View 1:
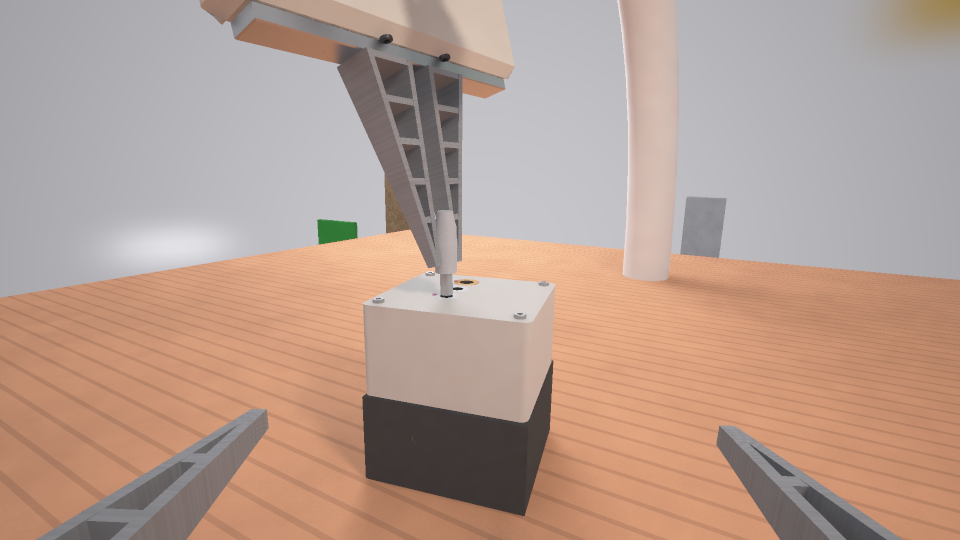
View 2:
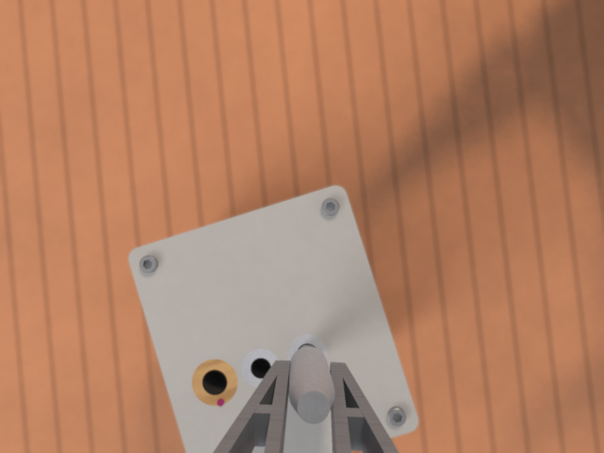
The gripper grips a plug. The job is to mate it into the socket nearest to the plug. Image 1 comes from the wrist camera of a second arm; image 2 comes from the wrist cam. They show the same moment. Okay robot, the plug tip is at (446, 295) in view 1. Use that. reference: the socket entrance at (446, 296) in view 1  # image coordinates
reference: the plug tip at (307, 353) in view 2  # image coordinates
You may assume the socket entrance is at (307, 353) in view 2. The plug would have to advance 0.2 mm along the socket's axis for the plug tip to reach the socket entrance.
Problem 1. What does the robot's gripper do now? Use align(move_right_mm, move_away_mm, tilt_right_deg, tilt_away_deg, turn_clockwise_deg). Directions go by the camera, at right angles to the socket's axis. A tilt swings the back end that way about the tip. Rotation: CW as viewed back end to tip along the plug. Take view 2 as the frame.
align(0.0, 0.1, -3, 1, 0)
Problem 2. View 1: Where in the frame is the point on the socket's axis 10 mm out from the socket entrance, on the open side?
(446, 274)
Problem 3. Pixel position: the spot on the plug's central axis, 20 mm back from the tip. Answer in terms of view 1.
(445, 251)
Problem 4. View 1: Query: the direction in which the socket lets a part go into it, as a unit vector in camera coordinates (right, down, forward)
[-0.01, 0.98, 0.21]
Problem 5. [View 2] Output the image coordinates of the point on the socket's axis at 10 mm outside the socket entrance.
(306, 365)
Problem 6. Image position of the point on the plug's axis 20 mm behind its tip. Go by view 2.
(310, 377)
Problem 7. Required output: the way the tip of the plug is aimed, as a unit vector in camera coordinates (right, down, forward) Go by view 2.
[-0.02, 0.04, 1.00]
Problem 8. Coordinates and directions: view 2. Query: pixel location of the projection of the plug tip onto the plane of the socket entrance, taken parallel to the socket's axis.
(307, 353)
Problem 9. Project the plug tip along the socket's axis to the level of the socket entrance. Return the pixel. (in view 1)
(446, 296)
